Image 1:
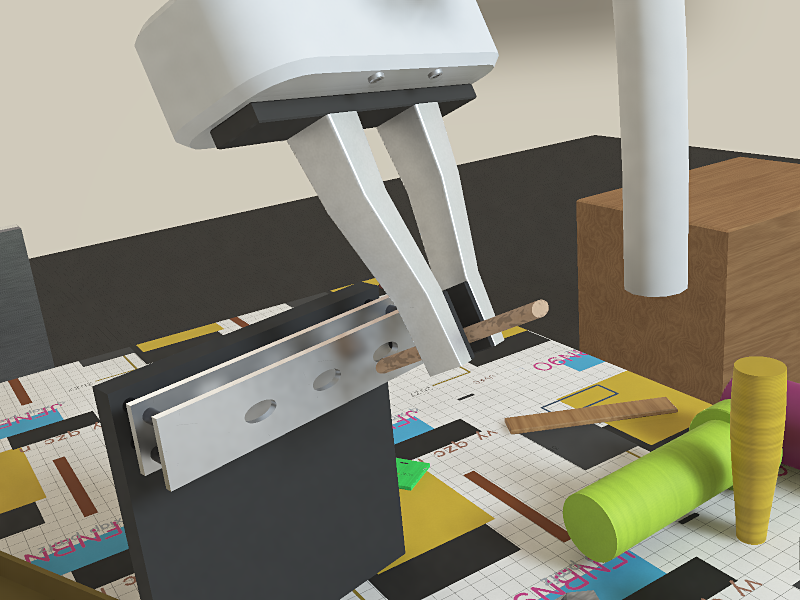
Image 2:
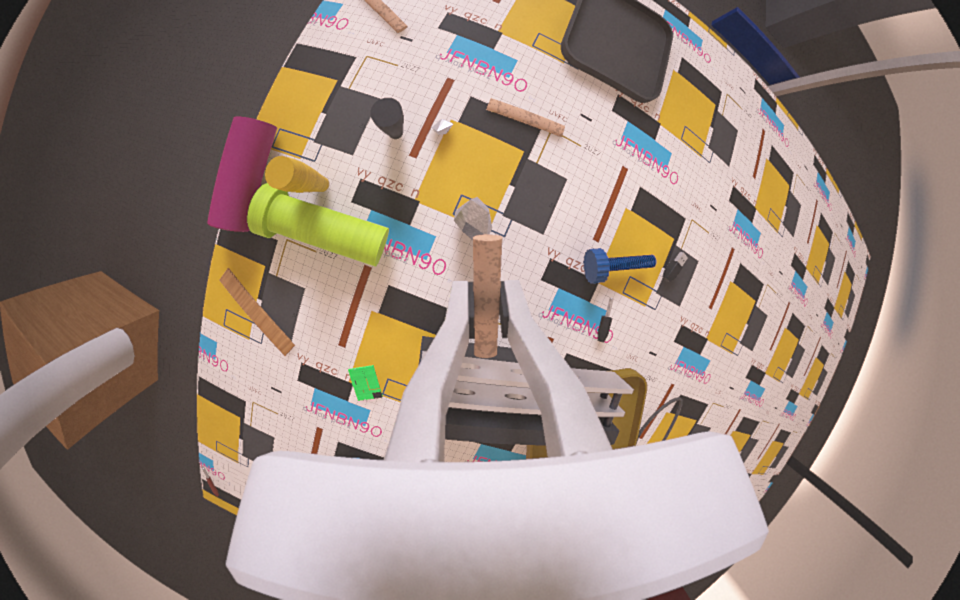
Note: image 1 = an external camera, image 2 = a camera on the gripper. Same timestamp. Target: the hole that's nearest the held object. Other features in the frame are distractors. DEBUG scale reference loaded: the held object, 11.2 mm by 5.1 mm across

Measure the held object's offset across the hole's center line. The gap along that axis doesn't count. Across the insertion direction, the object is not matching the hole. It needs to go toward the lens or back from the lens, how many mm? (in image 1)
Back from the lens, 6.0 mm.

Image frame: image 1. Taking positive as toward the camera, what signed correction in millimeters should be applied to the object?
-6.0 mm

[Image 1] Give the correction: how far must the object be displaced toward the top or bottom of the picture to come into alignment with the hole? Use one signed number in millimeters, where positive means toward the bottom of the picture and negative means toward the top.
-4.6 mm

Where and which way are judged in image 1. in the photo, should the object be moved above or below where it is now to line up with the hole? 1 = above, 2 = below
1

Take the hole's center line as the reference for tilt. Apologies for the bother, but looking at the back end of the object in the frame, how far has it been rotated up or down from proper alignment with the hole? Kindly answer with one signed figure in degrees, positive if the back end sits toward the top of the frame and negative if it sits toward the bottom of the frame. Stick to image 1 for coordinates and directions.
+28°

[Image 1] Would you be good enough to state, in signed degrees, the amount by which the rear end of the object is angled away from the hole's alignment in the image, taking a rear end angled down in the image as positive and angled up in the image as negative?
-28°
